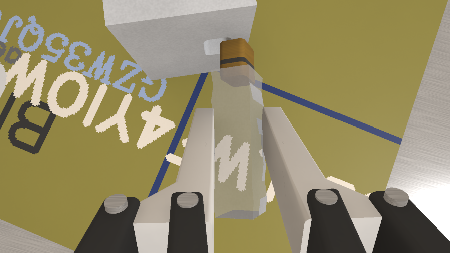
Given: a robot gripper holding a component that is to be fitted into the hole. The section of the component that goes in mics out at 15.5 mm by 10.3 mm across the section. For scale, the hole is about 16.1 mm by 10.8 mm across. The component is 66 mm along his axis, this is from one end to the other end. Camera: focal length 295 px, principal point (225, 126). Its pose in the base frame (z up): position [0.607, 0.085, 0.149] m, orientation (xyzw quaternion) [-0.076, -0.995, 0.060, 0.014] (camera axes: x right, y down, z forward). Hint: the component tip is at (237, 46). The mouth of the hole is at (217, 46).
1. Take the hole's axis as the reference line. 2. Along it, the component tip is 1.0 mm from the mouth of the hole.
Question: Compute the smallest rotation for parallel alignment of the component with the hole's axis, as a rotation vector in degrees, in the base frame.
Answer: [0, 0, 8]
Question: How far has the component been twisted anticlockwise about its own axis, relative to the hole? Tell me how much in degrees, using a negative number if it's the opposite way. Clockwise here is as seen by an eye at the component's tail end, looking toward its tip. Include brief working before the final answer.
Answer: Across its tip, its midline runs from (226, 48) to (248, 44)
Matched to the hole, that would run from (225, 46) to (249, 46)
So it's rolled about 23° anticlockwise
Final answer: 23
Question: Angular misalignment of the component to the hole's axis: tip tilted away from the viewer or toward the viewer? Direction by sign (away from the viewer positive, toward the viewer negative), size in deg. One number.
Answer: 1
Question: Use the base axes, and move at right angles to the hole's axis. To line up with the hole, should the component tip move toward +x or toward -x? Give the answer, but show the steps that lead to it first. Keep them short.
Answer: Move to the right ≈ -7.9 mm, along [-1.00, 0.00, 0.09]
Move away from the viewer ≈ -0.6 mm, along [-0.09, 0.00, -1.00]
x: -7.9 × -1.0 + -0.6 × -0.09 = 8.0 mm
Final answer: +x
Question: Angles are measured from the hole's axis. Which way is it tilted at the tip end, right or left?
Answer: right
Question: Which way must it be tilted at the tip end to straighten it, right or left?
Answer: left
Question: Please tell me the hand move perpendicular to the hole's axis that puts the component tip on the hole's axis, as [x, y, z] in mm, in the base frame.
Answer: [7.9, 0.0, -0.1]
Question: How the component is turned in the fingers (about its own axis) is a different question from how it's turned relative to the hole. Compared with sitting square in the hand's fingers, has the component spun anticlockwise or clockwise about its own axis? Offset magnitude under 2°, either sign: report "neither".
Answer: anticlockwise
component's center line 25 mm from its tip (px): (238, 106)
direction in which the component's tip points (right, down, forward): [-0.02, -0.99, 0.12]
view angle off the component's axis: 68°
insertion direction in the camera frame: [-0.15, -0.98, 0.12]
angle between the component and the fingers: 57°
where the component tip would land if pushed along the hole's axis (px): (236, 43)
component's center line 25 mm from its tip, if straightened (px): (247, 106)
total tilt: 8°
